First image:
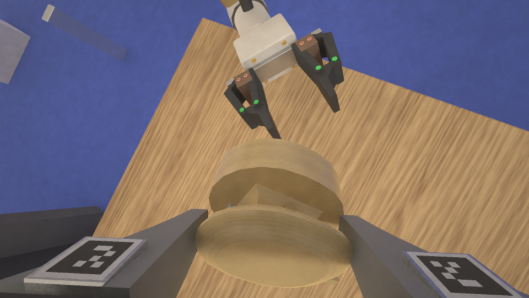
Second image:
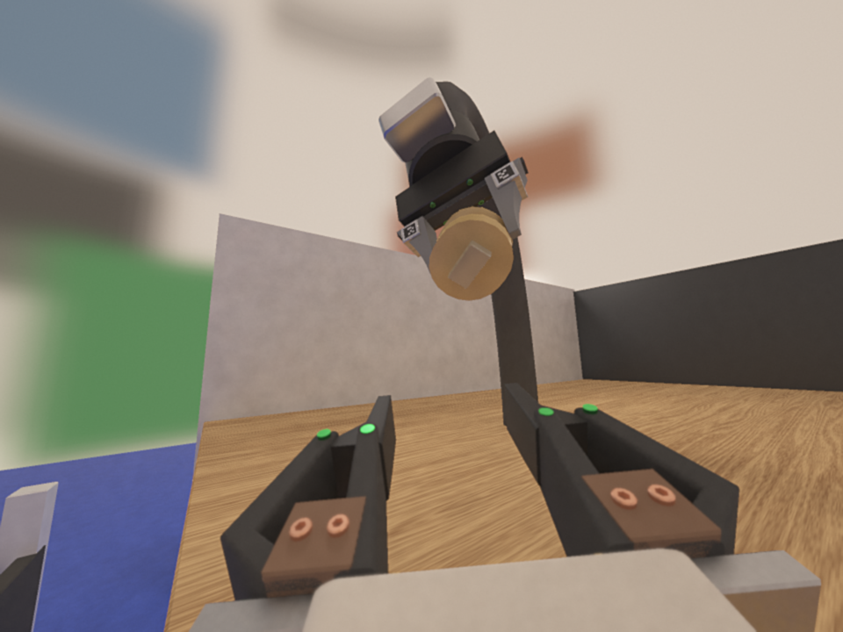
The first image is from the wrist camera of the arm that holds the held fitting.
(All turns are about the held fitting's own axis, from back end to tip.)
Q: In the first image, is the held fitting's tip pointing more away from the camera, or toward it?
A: Away
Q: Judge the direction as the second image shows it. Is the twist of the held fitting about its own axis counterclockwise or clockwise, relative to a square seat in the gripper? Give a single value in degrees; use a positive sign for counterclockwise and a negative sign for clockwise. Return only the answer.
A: 29
